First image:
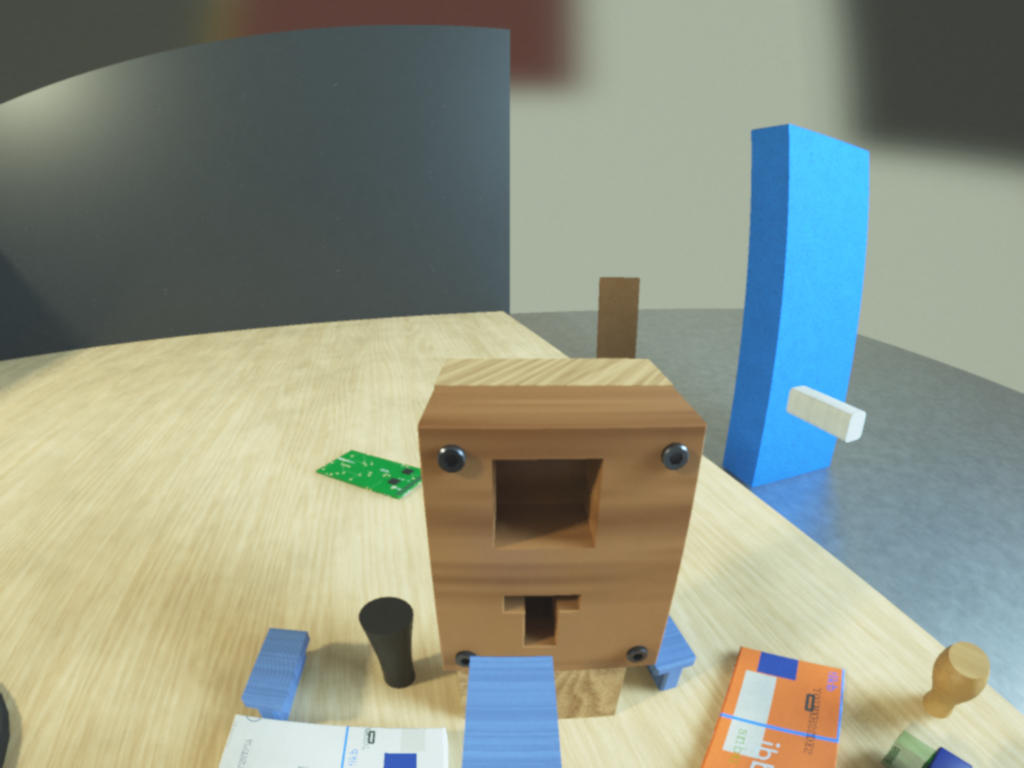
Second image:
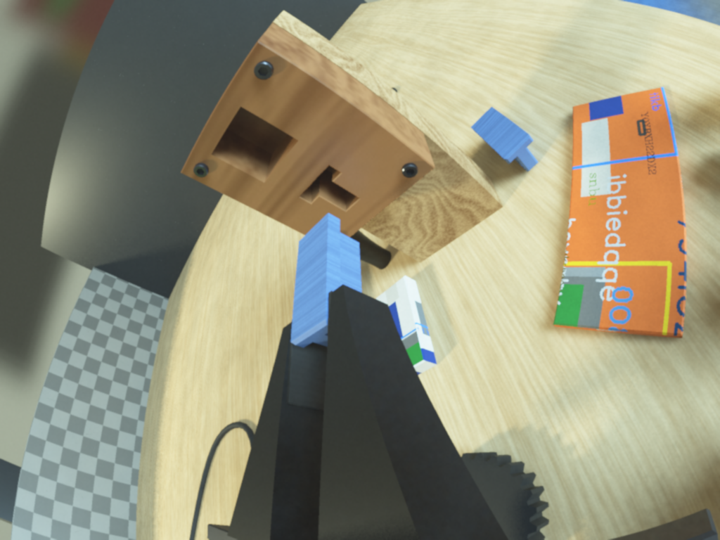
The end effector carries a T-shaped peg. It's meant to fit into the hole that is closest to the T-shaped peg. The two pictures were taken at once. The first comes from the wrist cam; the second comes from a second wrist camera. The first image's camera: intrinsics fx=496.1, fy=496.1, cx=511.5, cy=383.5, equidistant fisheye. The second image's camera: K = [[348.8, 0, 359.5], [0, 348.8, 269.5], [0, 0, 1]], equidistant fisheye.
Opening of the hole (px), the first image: x=541, y=622
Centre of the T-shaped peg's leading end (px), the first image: x=511, y=677
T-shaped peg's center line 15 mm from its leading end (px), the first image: x=511, y=740
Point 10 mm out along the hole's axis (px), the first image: x=543, y=658
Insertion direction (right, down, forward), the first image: [0.00, -0.31, 0.95]
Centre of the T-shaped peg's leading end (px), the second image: x=333, y=236
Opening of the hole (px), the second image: x=333, y=193
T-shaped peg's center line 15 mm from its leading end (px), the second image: x=332, y=275
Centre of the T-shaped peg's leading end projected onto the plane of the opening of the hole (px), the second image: x=333, y=211
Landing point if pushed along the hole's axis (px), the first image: x=511, y=638

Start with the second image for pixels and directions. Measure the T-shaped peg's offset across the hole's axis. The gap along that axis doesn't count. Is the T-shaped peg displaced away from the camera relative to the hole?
Yes

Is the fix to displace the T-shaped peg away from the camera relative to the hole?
No

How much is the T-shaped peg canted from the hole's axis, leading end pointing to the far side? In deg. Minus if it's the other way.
0

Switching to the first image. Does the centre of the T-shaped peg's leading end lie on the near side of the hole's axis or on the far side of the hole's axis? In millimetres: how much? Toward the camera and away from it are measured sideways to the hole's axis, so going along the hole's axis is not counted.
Far side, 4 mm

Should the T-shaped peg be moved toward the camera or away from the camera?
toward the camera
